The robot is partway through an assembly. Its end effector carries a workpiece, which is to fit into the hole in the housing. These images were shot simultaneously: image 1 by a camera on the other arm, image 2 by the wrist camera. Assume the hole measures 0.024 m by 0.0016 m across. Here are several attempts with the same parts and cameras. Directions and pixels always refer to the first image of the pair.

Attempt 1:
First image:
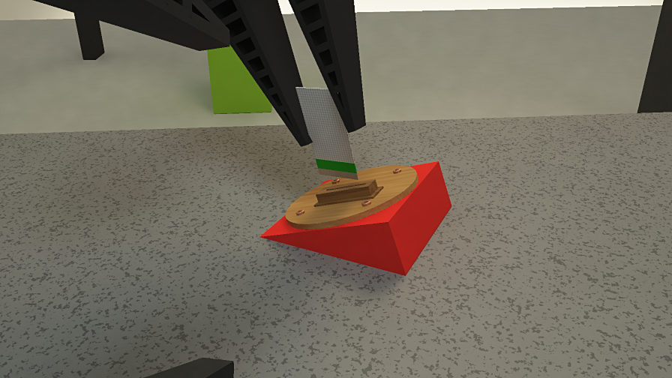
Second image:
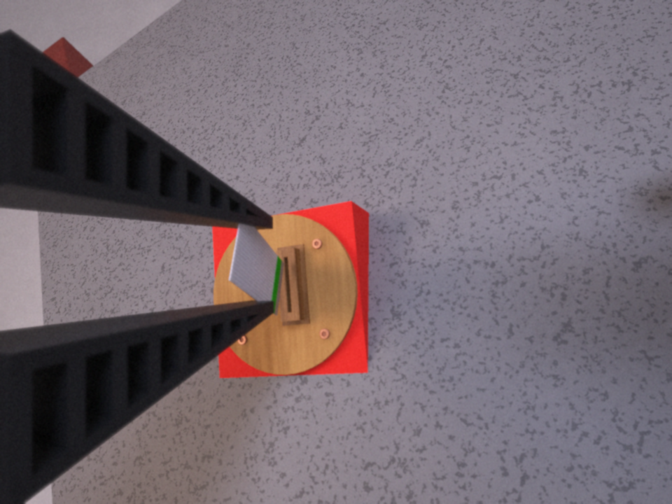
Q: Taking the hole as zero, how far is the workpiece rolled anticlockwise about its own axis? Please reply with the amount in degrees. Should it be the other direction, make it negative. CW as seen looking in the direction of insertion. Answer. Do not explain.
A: -6.4
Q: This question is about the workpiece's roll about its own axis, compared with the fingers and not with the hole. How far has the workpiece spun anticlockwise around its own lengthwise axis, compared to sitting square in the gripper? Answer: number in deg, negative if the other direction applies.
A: -2.7
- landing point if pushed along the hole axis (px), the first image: [342, 187]

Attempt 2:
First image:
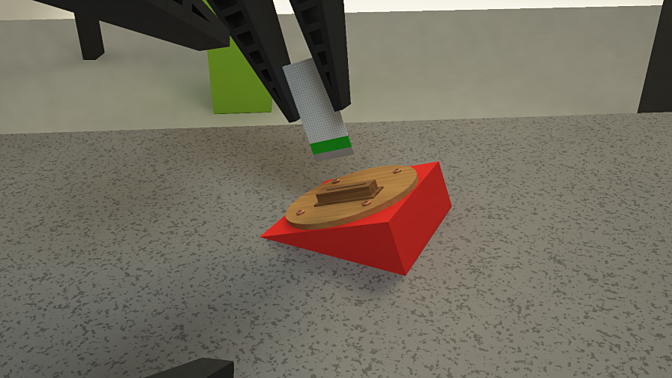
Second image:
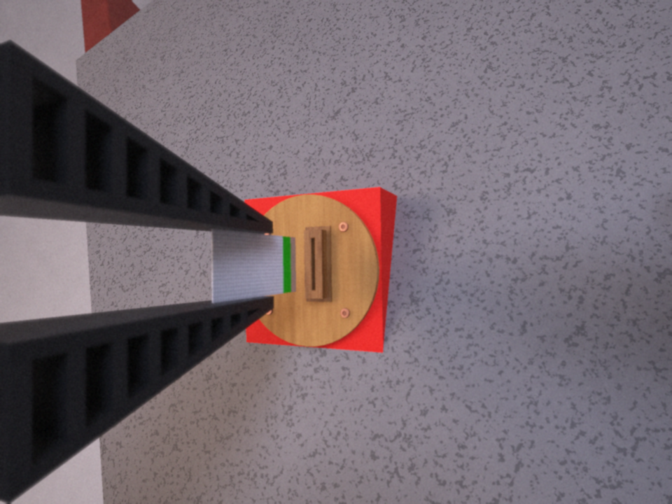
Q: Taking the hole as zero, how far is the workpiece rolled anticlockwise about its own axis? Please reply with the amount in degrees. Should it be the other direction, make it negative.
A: 0.0
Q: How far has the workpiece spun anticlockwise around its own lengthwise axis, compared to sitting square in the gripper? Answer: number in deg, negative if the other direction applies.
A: 0.0
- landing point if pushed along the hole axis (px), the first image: [344, 187]

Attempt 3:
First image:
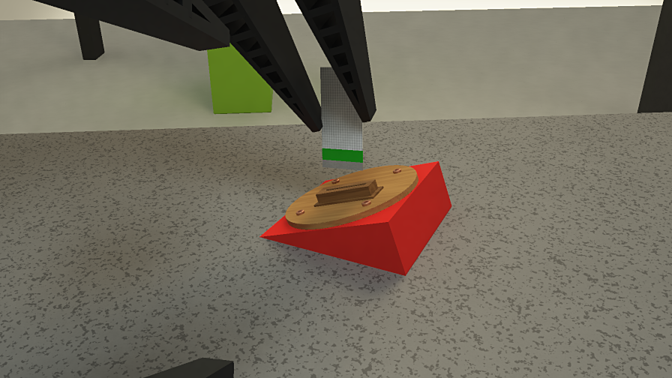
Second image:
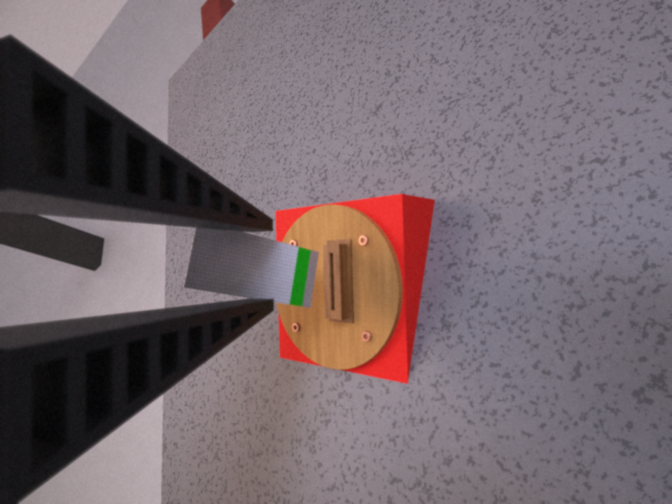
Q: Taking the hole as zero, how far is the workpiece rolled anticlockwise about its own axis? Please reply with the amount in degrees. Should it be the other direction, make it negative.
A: 0.0
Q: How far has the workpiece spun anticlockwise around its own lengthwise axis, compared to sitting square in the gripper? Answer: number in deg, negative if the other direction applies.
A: 0.8
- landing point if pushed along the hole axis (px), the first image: [348, 185]
